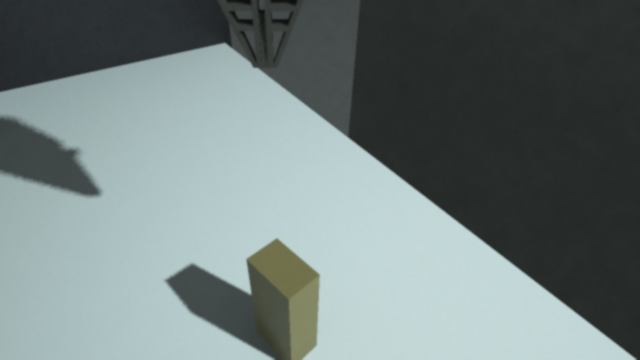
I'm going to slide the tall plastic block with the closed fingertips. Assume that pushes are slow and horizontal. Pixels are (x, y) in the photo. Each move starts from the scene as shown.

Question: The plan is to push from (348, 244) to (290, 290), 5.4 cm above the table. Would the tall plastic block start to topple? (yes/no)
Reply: yes

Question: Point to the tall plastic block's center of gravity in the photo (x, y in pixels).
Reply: (284, 306)

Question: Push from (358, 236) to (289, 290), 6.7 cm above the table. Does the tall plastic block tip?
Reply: Yes
